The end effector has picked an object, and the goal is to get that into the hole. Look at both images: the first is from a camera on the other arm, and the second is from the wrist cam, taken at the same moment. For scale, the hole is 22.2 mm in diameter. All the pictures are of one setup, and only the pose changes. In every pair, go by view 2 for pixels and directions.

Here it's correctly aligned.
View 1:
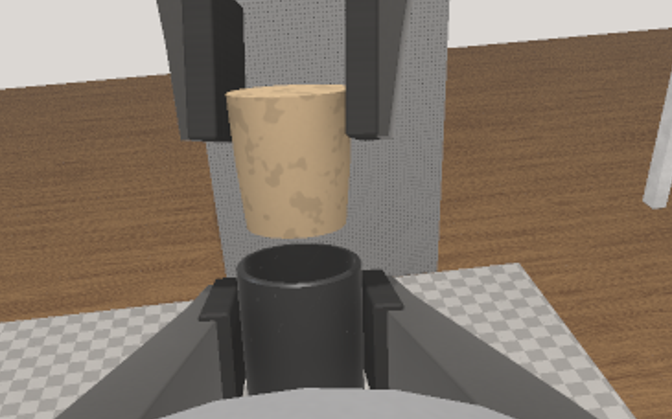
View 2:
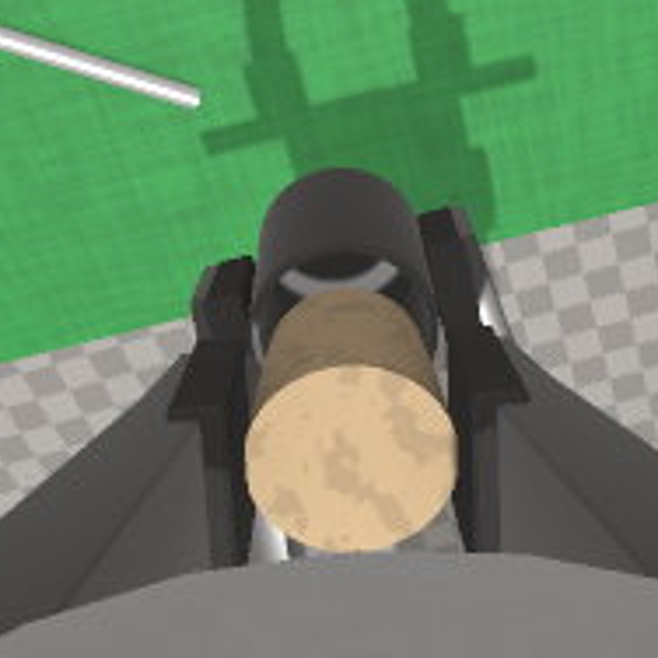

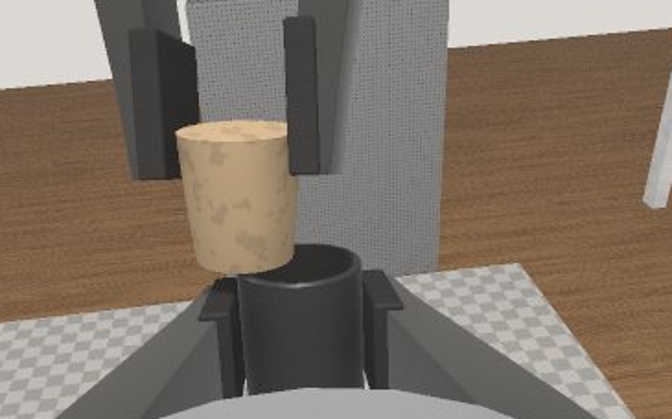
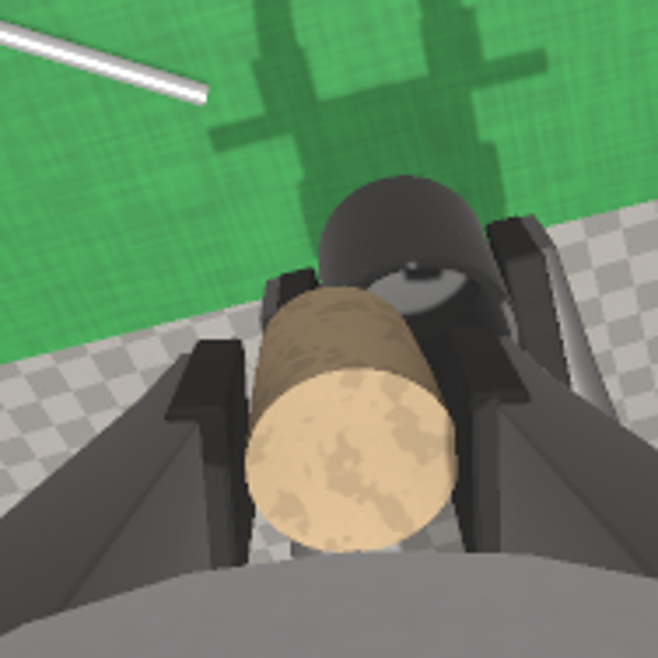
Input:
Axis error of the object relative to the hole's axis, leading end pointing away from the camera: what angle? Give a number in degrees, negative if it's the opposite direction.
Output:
-1

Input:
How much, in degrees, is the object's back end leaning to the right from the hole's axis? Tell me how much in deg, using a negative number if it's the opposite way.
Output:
2

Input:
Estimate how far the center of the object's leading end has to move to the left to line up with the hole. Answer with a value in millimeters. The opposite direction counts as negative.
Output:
-10.8

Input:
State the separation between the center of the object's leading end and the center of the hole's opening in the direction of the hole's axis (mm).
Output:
1.1 mm

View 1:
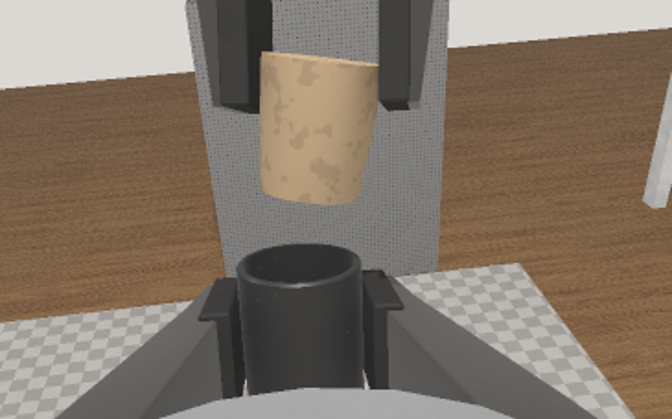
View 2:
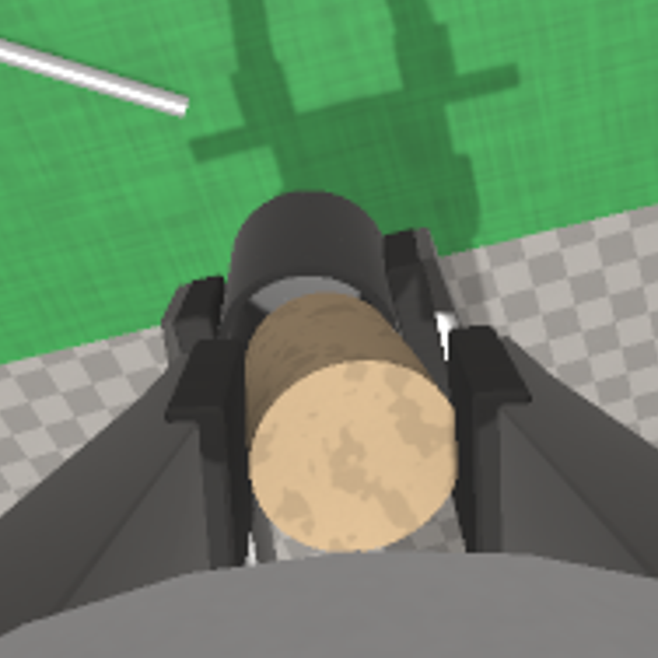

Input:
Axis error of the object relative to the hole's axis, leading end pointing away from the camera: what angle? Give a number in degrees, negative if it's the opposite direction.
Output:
2

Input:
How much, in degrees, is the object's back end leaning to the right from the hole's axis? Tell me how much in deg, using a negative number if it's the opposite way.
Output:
8

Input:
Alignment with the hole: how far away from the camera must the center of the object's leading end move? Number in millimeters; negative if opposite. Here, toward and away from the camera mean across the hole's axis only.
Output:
4.6

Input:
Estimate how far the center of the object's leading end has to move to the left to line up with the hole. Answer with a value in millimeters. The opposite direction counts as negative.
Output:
1.8

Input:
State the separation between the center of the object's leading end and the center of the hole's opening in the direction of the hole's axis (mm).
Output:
13.1 mm
